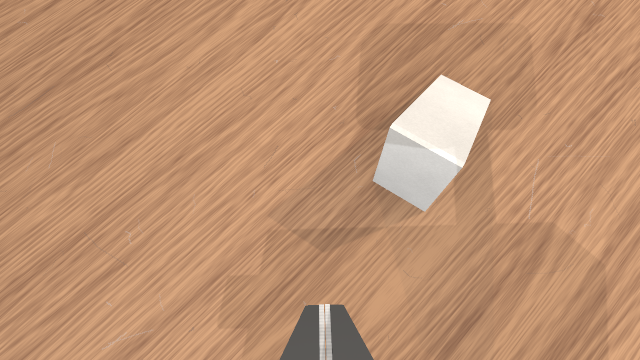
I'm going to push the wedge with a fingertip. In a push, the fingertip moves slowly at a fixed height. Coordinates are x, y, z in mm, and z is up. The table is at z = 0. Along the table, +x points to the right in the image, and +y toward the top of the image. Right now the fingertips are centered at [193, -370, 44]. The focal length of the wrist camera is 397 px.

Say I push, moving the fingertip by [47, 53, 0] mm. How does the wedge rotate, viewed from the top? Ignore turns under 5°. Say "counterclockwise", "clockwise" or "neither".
counterclockwise

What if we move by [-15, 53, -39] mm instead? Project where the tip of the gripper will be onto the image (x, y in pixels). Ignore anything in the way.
[288, 182]

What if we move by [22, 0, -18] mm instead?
[393, 312]

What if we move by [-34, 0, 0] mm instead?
[204, 309]
